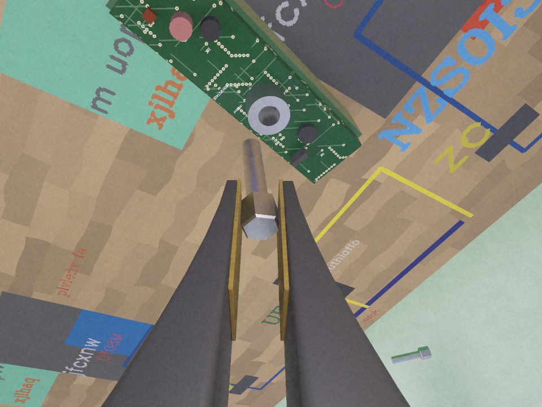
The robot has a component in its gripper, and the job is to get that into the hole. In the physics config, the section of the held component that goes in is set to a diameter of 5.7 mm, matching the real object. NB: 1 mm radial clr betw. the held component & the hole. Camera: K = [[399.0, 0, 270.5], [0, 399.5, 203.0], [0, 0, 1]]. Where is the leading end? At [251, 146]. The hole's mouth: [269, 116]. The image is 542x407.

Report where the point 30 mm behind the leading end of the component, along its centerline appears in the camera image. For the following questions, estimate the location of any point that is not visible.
[260, 220]
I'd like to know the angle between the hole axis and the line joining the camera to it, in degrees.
28°
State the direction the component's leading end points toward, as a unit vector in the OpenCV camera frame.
[-0.11, -0.71, 0.70]
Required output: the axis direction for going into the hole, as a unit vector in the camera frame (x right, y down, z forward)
[-0.12, -0.63, 0.76]
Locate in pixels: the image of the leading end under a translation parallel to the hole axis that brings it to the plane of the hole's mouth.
[245, 111]
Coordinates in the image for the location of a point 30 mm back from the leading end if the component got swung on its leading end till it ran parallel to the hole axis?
[261, 211]
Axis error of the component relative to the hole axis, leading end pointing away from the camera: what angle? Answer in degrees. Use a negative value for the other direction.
-5
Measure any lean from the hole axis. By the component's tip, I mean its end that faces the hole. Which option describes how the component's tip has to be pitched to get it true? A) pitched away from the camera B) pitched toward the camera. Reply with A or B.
A
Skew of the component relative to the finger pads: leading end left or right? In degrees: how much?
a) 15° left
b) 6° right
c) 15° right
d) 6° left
d
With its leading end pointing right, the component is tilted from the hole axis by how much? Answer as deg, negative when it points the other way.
2
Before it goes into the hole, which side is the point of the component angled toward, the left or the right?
It's angled toward the right.
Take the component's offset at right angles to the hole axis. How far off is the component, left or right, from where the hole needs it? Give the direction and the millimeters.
8 mm left
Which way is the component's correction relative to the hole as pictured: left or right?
Right
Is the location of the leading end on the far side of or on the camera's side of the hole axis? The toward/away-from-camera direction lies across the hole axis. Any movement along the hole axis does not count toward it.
Camera's side
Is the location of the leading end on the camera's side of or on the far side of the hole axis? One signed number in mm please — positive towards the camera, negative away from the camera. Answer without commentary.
4
